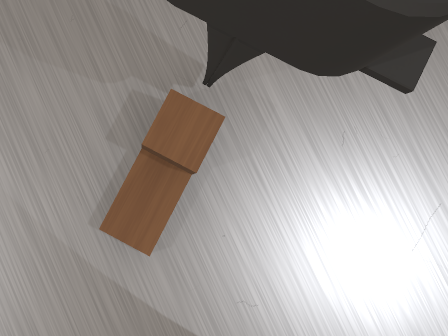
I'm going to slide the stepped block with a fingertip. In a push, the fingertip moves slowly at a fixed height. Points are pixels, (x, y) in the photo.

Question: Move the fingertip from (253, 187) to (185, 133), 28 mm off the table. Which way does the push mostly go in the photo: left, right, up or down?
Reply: left

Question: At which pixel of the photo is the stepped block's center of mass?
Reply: (167, 159)

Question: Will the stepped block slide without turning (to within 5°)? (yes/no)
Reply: no
